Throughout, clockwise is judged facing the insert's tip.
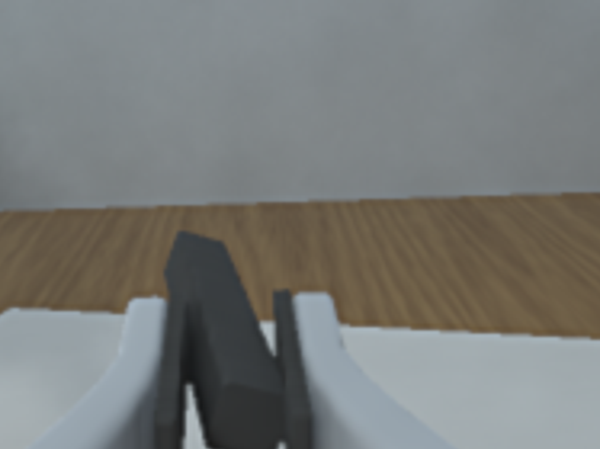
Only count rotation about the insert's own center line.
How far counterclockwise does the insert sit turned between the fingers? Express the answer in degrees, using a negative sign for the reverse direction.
20
